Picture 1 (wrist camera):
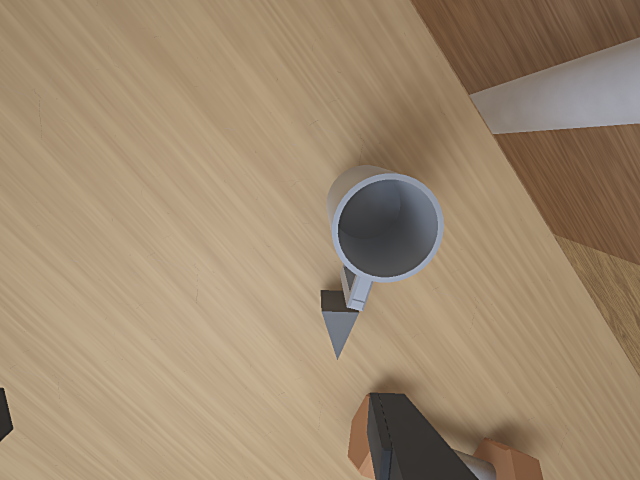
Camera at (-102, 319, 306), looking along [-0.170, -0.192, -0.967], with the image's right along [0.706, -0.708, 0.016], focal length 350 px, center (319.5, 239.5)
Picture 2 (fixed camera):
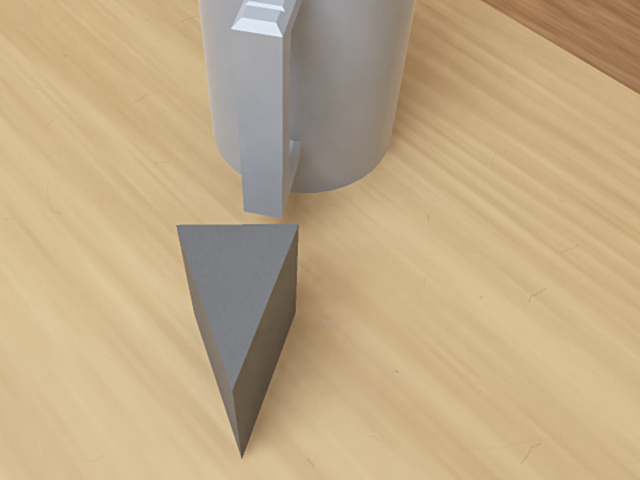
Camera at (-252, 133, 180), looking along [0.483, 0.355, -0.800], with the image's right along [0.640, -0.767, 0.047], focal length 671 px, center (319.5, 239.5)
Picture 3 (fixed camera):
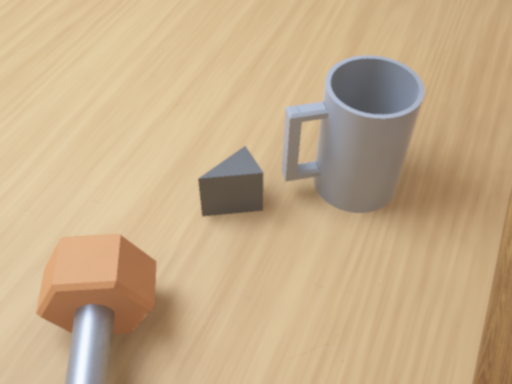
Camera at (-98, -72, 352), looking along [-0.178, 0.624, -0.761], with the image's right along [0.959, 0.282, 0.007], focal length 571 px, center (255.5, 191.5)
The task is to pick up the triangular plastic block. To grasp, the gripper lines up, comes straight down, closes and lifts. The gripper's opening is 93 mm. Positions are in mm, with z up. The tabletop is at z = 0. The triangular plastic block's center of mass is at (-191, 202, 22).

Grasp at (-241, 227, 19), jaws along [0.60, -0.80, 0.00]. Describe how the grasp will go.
A finger hits the triangular plastic block on the way in.
